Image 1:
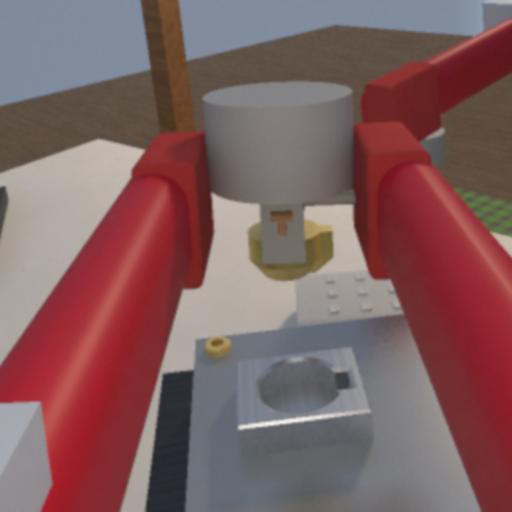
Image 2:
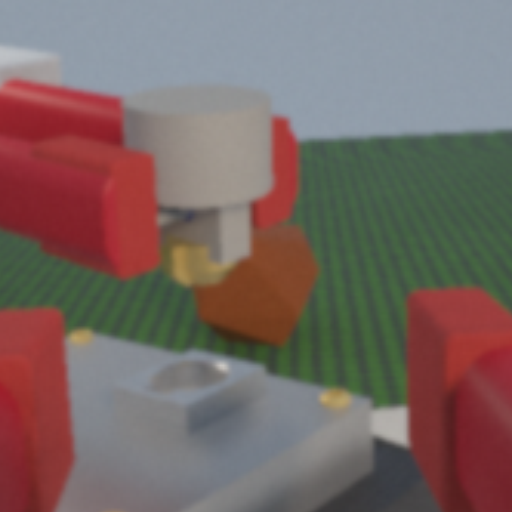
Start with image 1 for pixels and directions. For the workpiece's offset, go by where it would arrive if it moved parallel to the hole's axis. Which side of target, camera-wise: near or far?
Far.
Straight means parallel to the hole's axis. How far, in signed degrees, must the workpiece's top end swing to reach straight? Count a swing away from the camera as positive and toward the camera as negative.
-5°
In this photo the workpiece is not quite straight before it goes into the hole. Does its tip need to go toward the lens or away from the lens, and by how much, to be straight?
Away from the lens, 5°
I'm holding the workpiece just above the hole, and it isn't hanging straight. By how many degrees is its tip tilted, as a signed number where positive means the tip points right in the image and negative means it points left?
-3°
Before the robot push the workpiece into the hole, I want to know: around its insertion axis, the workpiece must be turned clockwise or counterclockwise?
Counterclockwise
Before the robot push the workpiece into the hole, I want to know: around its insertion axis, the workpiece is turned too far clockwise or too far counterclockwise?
Too far clockwise
